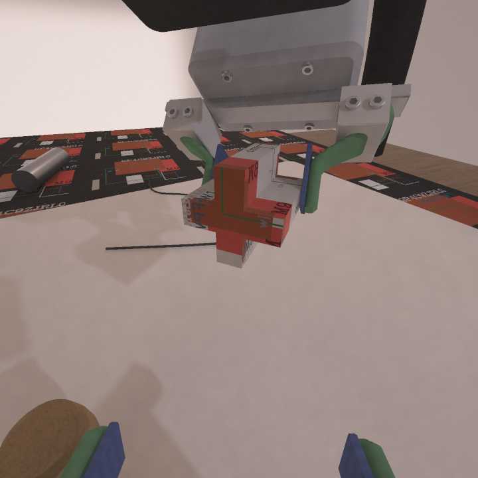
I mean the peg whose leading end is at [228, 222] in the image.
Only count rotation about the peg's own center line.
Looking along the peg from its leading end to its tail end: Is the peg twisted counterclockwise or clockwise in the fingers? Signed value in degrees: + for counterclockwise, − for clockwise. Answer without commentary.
-5
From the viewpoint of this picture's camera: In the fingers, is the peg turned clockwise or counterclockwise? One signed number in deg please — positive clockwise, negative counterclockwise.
5
